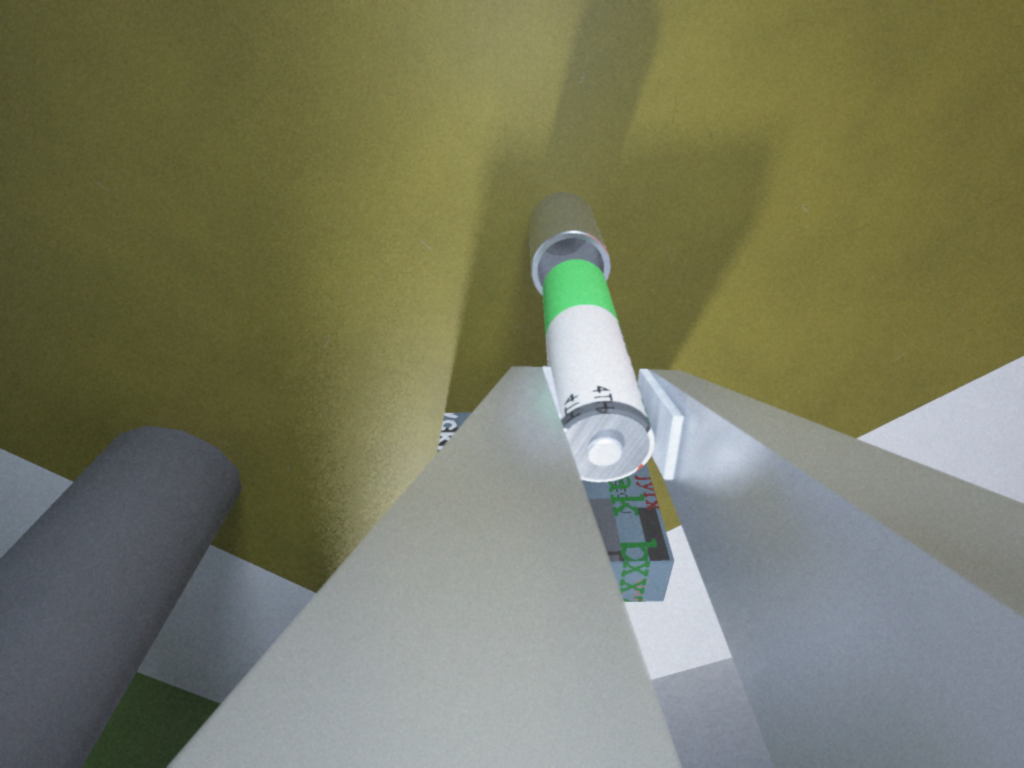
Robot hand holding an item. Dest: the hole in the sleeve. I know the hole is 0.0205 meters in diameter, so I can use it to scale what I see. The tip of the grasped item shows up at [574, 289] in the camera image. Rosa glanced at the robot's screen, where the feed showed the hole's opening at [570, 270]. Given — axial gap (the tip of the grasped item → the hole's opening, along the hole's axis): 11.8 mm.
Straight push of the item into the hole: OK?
Yes. It's lined up and straight, so slide it straight in.
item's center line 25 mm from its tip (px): [582, 334]
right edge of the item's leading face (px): [605, 281]
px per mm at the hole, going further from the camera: 3.0
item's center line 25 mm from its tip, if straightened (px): [583, 334]
